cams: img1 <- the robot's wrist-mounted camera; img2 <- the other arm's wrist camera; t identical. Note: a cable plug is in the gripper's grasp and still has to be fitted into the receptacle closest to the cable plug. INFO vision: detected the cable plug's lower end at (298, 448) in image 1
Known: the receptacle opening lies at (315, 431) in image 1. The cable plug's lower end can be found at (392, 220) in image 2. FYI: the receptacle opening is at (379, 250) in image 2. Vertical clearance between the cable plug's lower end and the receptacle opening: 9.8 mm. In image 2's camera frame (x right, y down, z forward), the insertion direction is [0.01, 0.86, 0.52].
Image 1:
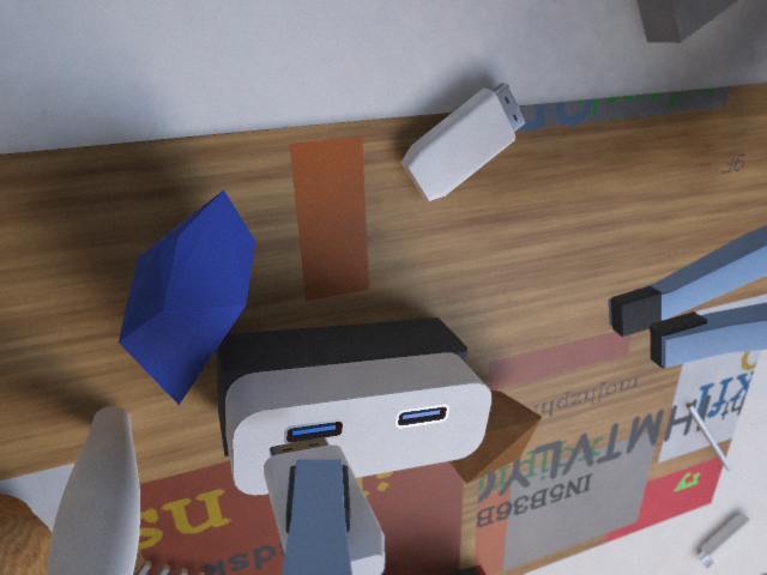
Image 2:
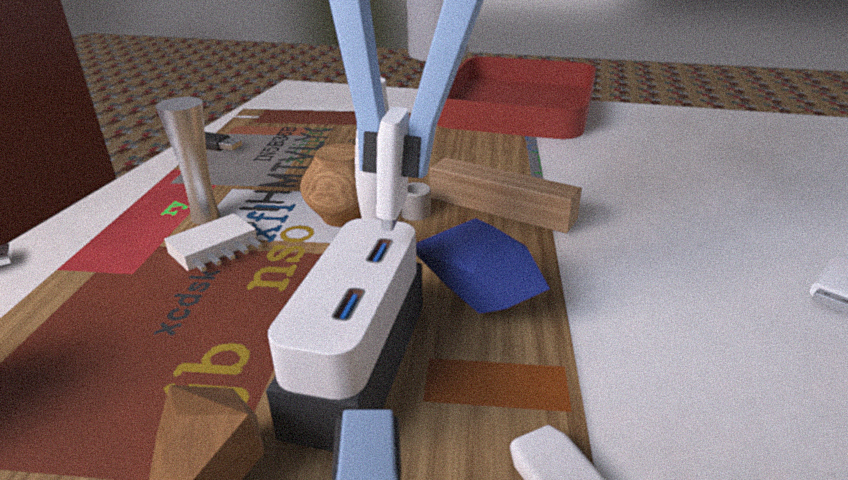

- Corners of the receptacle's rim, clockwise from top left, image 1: (286, 428), (343, 420), (341, 434), (286, 443)
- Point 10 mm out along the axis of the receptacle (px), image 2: (378, 228)
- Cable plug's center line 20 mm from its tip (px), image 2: (393, 175)
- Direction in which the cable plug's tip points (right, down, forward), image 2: [-0.05, 0.84, 0.54]
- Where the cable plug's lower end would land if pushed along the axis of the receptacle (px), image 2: (392, 241)
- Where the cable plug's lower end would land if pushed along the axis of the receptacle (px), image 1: (291, 426)

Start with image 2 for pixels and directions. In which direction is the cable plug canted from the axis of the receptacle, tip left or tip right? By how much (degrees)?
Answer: 4° left

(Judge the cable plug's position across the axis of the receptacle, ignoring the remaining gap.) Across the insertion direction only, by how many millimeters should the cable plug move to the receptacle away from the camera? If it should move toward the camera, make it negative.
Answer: -5.9 mm

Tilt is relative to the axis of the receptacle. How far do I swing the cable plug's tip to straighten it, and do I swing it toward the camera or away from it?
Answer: 2°, toward the camera

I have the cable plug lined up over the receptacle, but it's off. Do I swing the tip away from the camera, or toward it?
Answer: Toward the camera.

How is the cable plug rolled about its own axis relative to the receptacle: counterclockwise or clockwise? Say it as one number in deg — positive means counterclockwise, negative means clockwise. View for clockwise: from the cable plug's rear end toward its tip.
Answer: 2

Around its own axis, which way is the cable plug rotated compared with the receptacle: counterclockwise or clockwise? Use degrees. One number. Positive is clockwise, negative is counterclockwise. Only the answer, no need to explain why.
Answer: -2

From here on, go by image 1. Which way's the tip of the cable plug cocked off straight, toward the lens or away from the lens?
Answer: Away

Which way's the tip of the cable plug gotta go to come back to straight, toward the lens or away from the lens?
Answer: Toward
